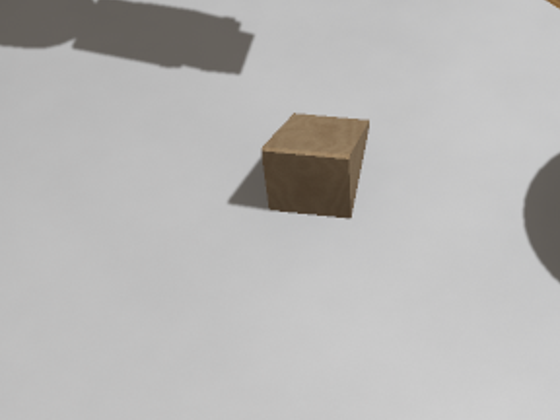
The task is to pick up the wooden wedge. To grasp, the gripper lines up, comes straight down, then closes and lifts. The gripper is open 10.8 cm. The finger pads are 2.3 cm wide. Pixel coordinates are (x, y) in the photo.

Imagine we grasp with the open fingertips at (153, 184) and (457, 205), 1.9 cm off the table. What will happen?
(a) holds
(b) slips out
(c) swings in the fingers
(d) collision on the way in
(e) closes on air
a
